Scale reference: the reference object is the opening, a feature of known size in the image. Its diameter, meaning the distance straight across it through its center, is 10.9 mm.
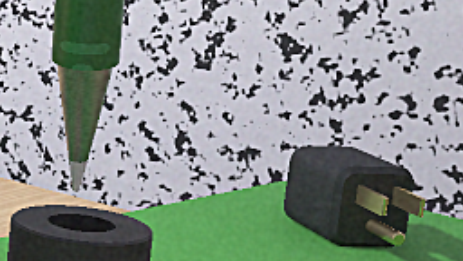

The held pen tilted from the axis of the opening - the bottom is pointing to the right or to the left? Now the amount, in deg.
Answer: Right, 1°

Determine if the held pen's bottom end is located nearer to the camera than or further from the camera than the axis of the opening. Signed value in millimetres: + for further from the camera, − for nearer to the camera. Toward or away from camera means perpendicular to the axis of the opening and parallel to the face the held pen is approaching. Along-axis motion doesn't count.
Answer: 0.4

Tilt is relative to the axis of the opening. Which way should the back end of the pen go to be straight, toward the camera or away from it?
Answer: Away from the camera, by 11°.

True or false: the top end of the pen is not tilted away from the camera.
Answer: True

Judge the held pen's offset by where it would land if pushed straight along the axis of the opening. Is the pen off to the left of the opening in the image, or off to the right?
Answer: It's off to the left.

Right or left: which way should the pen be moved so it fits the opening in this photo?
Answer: right

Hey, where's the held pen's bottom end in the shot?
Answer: [75, 190]

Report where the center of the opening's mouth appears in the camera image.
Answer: [81, 222]

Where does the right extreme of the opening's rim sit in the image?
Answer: [115, 226]

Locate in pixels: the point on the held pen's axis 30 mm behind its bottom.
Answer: [88, 15]

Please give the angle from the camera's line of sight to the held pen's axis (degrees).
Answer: 65°

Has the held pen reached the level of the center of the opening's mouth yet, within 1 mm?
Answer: No

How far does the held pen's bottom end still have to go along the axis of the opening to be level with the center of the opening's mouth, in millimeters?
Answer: 5.2 mm

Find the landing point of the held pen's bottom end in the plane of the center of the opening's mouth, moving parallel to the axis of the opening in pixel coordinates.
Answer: [72, 221]

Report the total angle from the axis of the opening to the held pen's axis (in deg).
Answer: 11°
